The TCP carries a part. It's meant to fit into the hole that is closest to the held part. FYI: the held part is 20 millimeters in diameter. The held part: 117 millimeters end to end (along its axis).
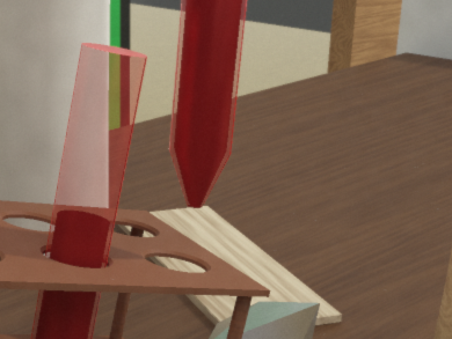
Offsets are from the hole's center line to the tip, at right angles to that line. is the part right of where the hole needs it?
yes

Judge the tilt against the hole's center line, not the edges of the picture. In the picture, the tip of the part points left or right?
right
